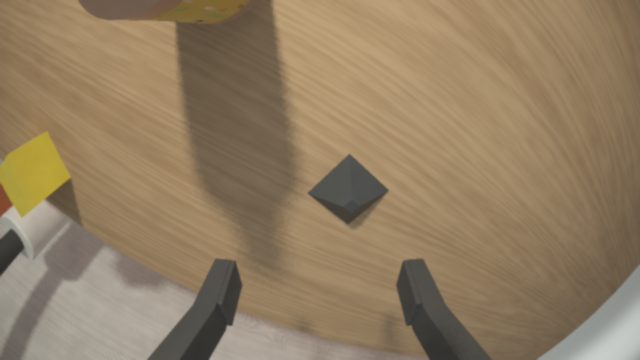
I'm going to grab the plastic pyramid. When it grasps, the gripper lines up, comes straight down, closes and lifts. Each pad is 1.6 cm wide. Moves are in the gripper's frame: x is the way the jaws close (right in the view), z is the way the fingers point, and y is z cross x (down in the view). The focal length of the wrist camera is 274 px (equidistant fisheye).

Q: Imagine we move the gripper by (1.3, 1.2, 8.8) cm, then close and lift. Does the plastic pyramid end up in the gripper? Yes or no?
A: No

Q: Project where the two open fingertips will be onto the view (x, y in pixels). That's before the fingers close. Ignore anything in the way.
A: (288, 191) and (384, 191)

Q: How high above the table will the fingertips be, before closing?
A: 1.4 cm

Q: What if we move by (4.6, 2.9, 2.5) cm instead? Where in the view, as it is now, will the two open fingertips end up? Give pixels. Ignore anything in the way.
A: (340, 275) and (452, 268)

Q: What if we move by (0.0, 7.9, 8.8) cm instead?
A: (278, 258) and (359, 258)

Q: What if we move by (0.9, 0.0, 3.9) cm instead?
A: (272, 219) and (399, 219)
